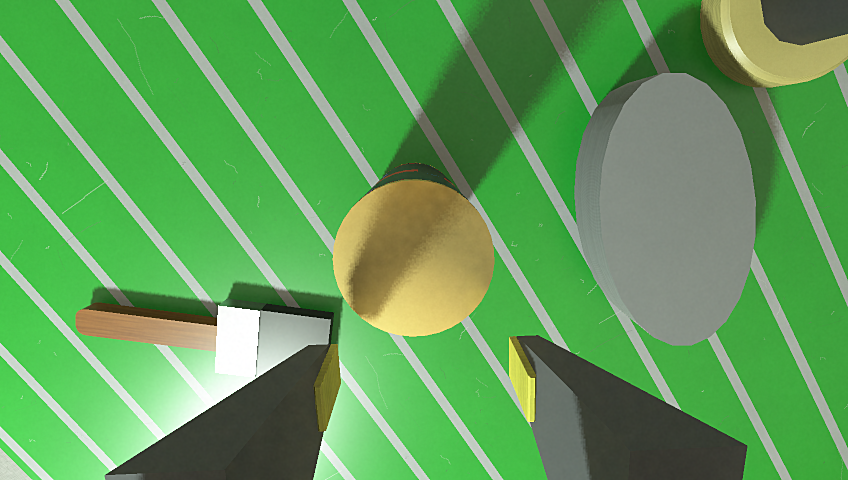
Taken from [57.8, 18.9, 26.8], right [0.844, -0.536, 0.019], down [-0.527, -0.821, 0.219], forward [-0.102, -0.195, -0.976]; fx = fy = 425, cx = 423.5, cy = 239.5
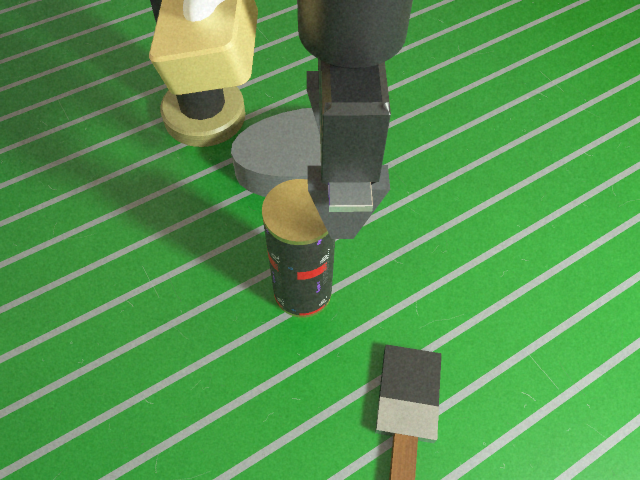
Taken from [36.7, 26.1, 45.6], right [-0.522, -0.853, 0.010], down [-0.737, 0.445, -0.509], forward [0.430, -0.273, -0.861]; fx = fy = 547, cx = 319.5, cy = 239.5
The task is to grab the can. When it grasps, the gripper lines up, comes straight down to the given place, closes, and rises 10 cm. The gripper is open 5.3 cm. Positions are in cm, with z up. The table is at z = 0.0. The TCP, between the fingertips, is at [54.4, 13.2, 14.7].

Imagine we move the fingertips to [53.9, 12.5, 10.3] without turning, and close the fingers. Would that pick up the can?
No
